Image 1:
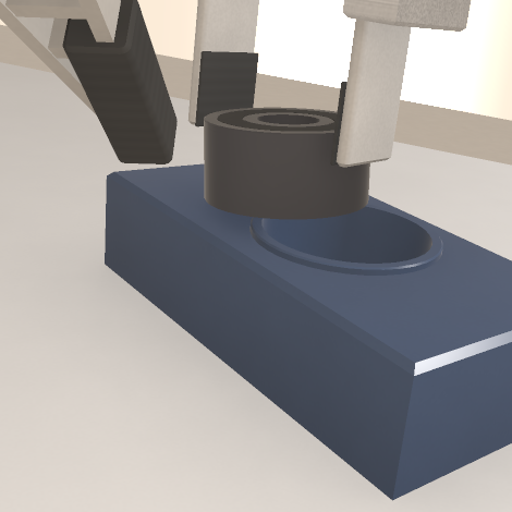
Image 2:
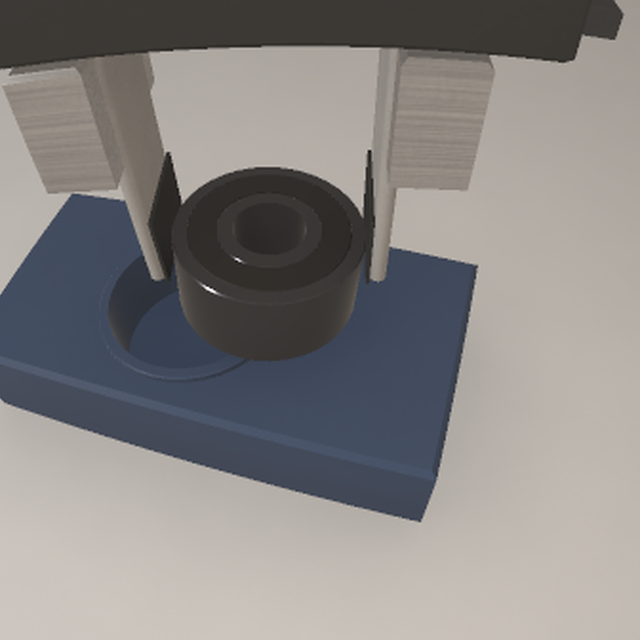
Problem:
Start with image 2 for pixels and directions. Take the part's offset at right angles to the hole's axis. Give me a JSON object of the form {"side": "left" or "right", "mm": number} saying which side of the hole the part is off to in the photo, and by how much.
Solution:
{"side": "right", "mm": 19.3}
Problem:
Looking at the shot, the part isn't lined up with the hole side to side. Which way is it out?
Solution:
Right
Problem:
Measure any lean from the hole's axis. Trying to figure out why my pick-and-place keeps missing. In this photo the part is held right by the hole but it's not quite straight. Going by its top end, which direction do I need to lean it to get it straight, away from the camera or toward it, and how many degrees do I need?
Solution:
Away from the camera, 2°
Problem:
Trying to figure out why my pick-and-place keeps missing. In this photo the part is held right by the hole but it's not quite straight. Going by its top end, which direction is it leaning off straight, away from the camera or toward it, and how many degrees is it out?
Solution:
Toward the camera, 2°
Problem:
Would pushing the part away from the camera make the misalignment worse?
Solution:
No
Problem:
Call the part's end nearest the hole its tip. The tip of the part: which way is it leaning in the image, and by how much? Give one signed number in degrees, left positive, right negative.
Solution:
6°
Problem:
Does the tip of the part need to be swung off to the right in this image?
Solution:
Yes.
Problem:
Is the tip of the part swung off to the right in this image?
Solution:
No.
